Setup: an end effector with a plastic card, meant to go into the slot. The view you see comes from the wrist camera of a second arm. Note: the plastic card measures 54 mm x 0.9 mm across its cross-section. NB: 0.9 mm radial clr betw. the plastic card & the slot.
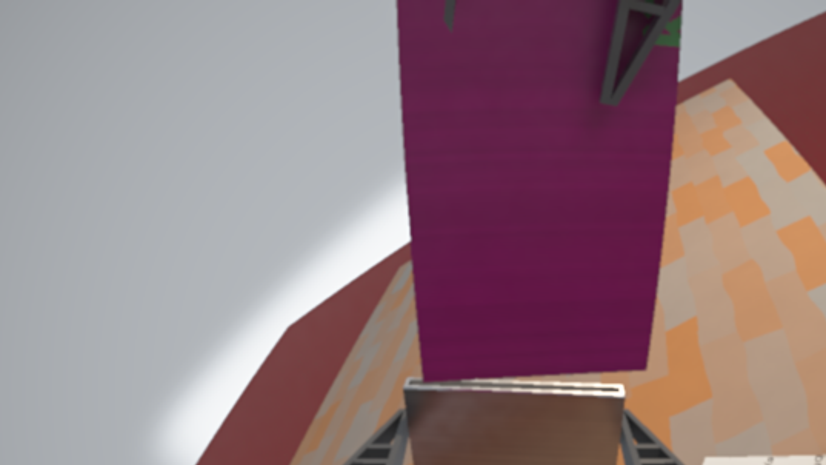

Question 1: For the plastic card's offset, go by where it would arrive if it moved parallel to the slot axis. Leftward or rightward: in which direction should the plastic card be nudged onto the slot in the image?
Leftward
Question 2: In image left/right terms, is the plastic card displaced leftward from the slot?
No
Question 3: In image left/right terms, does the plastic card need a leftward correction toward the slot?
Yes
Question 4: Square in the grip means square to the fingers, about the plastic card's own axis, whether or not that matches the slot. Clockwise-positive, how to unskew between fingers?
+10°
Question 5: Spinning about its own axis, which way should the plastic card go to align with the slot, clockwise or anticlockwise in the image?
It should go clockwise.
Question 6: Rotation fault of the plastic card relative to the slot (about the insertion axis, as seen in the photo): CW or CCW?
CCW
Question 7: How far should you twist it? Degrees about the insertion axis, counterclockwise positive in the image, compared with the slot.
-10
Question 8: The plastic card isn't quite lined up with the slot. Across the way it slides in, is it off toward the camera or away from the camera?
toward
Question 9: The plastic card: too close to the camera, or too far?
Too close
